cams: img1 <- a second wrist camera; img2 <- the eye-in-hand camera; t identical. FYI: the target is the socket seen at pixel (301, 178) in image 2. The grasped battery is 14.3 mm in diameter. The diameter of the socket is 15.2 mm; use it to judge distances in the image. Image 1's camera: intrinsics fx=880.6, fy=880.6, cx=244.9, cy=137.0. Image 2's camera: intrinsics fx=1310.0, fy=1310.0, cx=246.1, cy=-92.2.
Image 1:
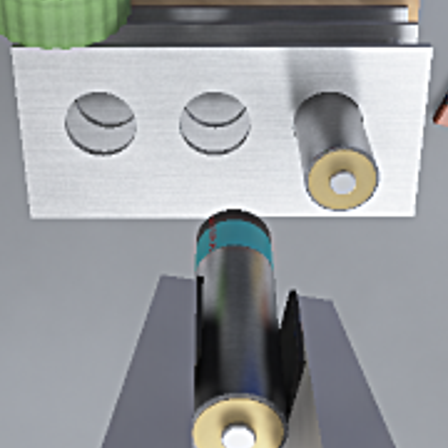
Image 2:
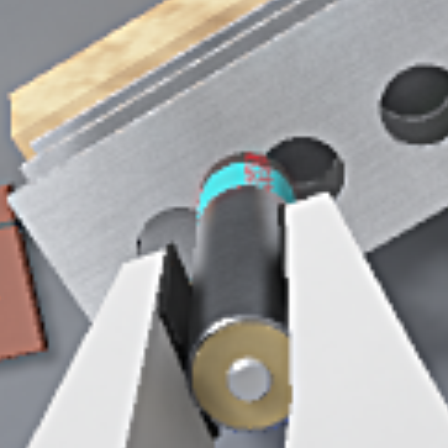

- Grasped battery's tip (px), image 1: (233, 239)
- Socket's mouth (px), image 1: (214, 124)
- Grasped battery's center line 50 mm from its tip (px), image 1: (238, 433)
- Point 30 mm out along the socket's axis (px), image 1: (213, 195)
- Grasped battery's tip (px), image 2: (247, 196)
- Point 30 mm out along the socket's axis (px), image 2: (310, 258)
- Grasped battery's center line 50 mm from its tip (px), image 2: (249, 376)
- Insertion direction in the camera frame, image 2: [0.00, -0.19, 0.98]
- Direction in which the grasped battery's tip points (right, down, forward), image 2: [0.00, -0.19, 0.98]
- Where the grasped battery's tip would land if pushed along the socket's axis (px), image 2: (246, 133)
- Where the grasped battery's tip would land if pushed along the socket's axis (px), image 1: (232, 173)
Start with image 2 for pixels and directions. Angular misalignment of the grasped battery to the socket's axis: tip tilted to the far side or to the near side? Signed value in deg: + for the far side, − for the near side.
0.0
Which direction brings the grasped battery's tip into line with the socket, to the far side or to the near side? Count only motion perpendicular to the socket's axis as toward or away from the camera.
Far side
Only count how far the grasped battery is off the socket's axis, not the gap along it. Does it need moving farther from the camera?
Yes.
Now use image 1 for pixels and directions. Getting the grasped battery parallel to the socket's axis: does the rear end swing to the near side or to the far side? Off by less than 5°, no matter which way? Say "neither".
neither
